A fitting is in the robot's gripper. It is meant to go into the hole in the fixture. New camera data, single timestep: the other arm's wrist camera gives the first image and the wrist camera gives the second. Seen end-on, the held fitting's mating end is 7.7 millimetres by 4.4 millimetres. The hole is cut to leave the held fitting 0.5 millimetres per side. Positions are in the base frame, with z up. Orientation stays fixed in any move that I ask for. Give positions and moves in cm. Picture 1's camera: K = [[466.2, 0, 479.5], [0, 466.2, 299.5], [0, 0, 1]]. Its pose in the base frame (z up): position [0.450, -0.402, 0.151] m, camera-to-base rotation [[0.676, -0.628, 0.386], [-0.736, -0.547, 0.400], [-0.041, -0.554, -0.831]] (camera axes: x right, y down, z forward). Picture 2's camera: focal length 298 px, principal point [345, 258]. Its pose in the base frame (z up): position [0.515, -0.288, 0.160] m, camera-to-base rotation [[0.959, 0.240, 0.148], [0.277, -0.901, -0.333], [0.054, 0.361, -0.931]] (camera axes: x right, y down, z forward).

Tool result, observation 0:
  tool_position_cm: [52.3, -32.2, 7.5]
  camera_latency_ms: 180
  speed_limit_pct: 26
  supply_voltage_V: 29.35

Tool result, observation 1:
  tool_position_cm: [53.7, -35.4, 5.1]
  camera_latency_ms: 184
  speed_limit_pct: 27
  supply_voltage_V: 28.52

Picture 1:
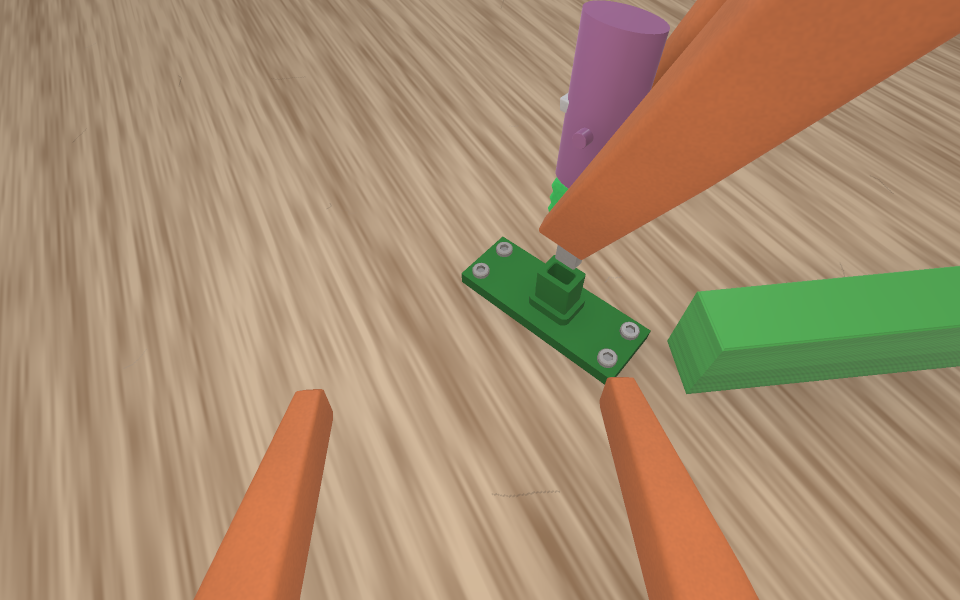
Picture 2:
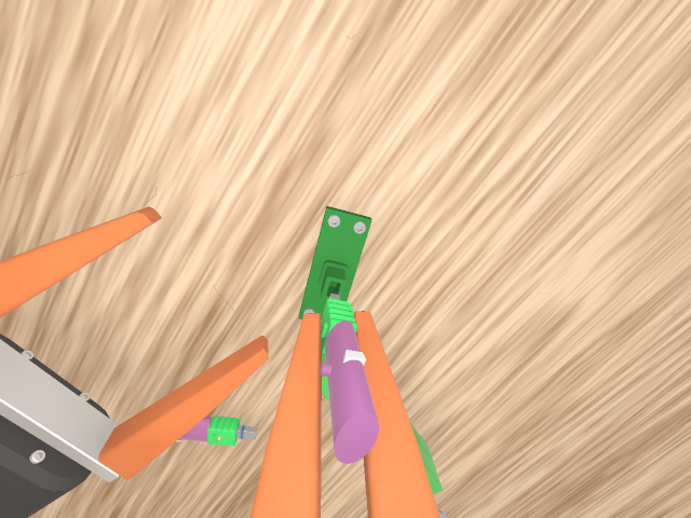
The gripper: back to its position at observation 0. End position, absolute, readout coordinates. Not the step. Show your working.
Now at [53.7, -35.4, 5.1]
Move by [-1.4, 3.2, 2.4]
x: 53.7 - 1.4 = 52.3
y: -35.4 + 3.2 = -32.2
z: 5.1 + 2.4 = 7.5
Answer: [52.3, -32.2, 7.5]

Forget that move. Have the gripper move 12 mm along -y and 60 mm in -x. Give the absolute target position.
[47.7, -36.6, 5.1]
